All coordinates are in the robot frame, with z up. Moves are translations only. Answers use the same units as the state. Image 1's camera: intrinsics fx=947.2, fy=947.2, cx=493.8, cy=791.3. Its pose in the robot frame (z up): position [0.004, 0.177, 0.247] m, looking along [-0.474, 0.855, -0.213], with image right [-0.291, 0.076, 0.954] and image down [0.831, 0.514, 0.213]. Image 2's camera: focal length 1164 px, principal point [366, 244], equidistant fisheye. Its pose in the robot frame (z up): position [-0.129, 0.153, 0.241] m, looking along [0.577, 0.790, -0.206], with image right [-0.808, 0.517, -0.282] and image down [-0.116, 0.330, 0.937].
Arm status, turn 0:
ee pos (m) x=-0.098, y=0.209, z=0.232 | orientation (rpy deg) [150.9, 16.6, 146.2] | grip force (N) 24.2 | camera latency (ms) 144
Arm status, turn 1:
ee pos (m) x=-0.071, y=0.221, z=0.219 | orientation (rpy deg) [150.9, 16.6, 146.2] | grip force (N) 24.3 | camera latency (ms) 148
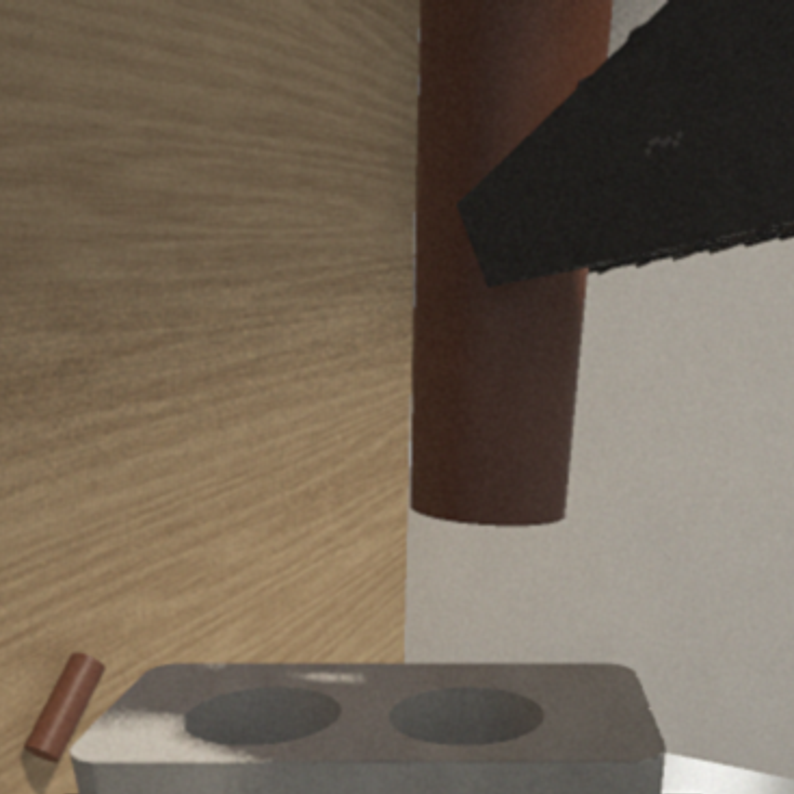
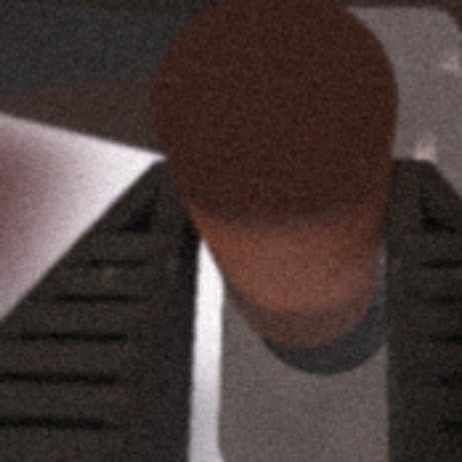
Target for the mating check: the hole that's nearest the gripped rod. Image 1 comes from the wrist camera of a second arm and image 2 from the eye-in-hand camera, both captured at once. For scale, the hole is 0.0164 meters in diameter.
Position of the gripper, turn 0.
x=-0.098, y=0.209, z=0.232
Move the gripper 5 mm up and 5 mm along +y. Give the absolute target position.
x=-0.071, y=0.226, z=0.224
